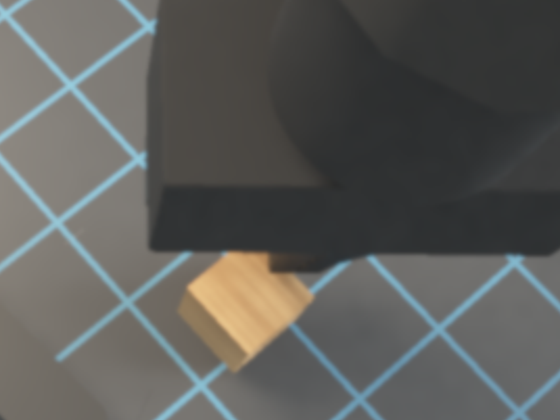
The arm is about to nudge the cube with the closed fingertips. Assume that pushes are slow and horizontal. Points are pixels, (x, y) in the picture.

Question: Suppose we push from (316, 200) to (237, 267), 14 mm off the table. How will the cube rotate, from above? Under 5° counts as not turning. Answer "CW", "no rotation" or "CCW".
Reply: CCW
